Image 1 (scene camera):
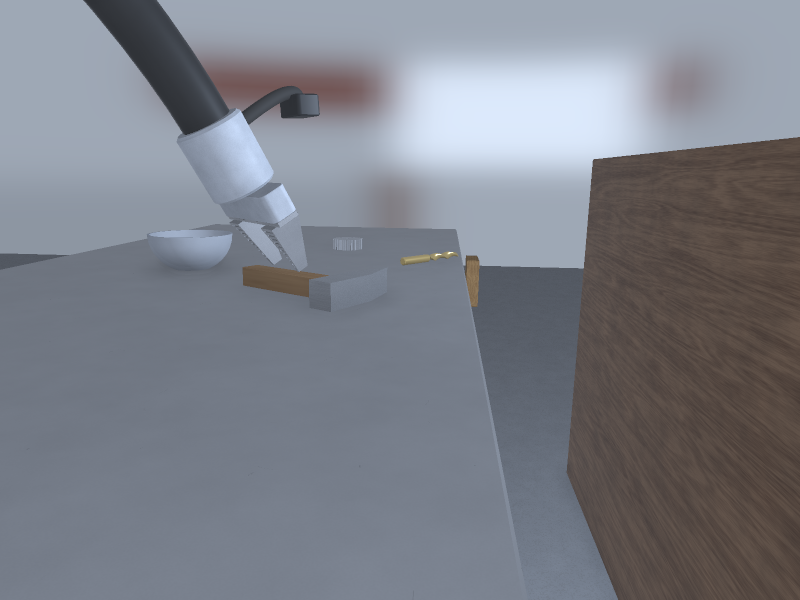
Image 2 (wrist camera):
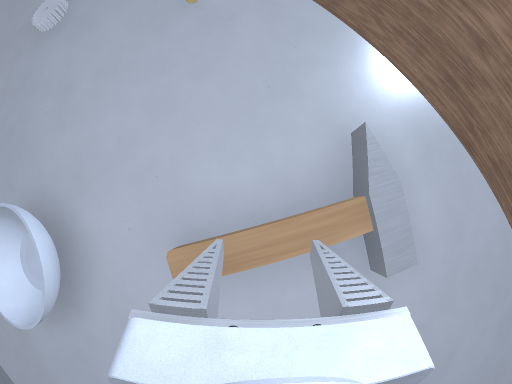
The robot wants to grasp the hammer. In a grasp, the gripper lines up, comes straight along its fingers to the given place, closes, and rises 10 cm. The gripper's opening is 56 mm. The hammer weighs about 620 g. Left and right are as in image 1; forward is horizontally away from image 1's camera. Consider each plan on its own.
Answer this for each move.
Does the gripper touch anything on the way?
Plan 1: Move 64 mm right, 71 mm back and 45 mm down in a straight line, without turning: Yes.
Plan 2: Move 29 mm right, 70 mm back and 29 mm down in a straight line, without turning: Yes.
